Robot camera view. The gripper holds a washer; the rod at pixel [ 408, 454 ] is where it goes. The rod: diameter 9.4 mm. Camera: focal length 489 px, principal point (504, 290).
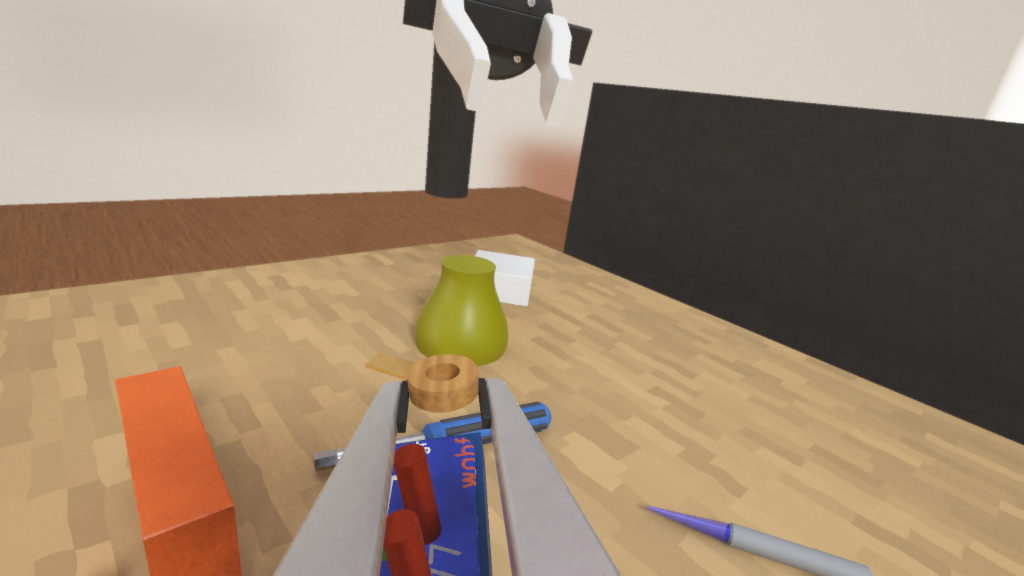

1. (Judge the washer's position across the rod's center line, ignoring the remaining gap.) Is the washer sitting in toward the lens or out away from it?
out
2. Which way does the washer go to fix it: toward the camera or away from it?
Toward the camera, 8.7 mm.
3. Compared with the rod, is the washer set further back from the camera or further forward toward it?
Further back
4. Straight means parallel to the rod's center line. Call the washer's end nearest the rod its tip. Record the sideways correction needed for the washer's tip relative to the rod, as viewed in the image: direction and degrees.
Right, 5°
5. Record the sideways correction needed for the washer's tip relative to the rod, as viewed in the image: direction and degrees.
Right, 5°
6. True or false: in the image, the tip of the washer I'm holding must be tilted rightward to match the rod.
True
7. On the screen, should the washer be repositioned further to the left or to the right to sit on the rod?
It should be repositioned further to the left.
